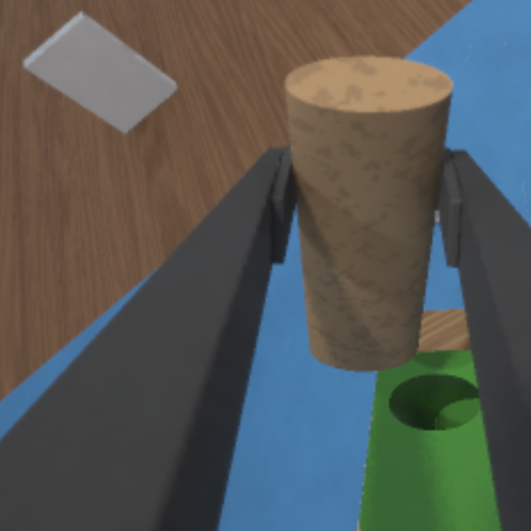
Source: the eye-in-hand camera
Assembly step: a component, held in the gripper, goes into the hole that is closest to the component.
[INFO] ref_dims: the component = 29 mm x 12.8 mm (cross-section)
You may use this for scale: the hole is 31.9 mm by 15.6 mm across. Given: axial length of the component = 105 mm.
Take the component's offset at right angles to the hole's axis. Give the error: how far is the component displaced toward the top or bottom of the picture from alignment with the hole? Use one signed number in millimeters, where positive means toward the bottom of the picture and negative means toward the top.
-3.7 mm
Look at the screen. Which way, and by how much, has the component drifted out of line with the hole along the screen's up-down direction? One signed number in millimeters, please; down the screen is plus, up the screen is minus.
-3.7 mm
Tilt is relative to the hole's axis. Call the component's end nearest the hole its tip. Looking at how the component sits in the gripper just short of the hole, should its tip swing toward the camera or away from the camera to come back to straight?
Its tip should swing 26° toward the camera.
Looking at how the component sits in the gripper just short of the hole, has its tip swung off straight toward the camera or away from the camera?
Its tip has swung 26° away from the camera.
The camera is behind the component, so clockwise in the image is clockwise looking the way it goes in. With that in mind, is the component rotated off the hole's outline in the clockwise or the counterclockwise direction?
It's rotated off in the counterclockwise direction.
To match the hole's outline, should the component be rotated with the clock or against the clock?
with
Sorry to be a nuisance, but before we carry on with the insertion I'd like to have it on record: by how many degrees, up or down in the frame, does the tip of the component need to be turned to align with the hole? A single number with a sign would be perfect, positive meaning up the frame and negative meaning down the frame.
+20°
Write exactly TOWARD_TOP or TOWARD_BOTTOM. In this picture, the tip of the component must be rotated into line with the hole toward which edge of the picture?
TOWARD_TOP
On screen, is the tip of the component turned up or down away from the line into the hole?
down
